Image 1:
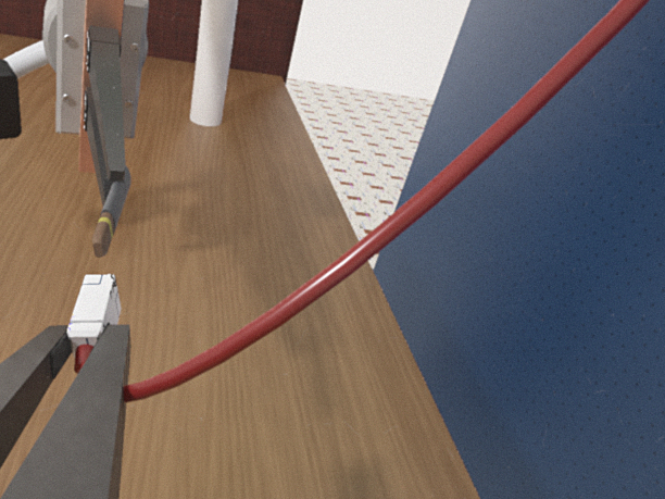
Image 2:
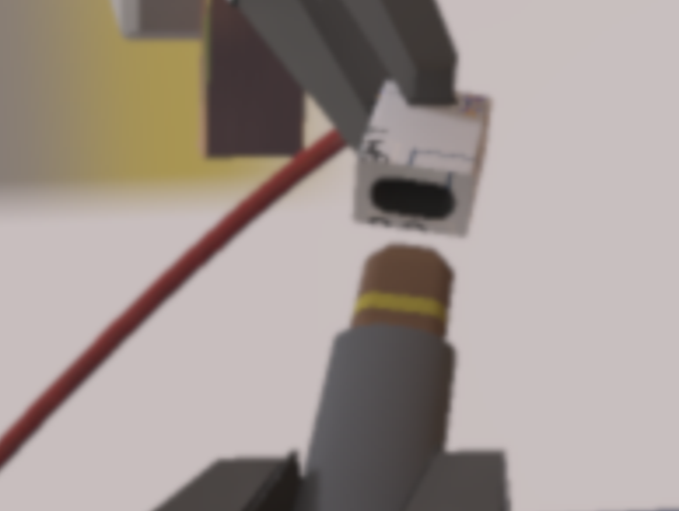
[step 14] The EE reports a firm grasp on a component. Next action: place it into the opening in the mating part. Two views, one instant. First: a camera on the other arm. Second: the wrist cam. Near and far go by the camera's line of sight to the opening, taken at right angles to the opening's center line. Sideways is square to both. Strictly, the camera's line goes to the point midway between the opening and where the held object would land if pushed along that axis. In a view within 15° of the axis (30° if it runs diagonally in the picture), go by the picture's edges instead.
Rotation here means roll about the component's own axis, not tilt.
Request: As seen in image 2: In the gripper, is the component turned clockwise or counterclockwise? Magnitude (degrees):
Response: clockwise, 14°
